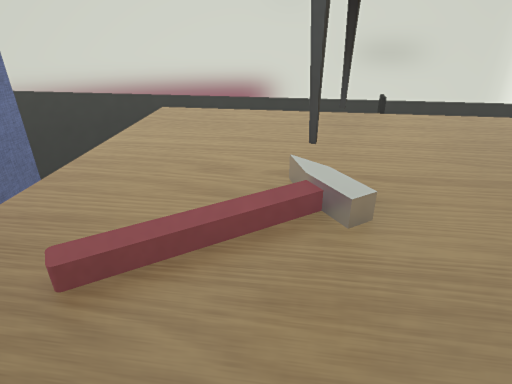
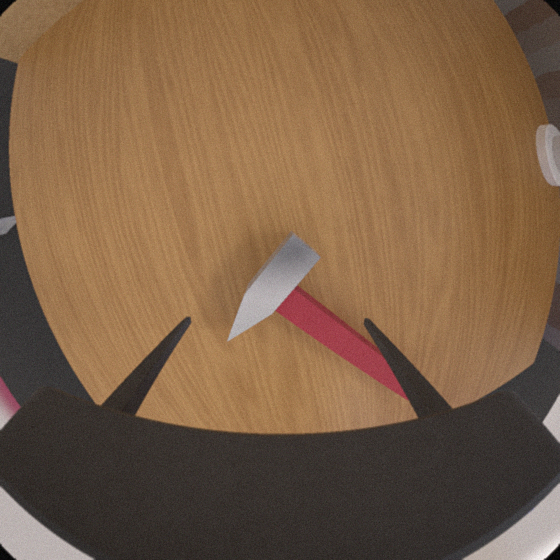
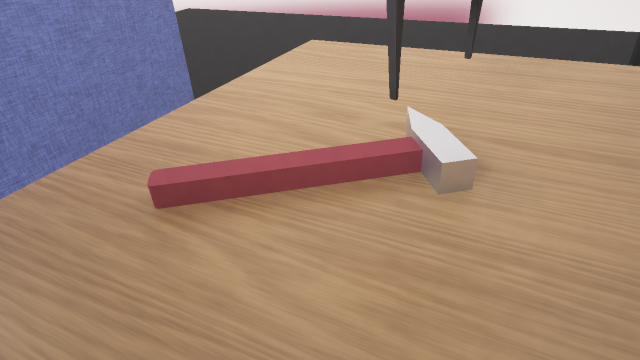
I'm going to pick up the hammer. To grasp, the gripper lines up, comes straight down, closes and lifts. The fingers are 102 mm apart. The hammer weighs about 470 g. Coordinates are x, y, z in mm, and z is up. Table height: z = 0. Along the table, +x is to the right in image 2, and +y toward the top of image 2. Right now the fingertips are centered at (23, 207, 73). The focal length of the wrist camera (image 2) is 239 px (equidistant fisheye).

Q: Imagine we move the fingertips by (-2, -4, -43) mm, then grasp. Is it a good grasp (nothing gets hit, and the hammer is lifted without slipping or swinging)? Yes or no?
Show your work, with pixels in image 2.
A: Open fingertips: (207, 298) and (342, 299)
Their height above the table: 29 mm
Way in: clear.
Between the pads: nothing. They close 3 mm short of it.
Answer: No
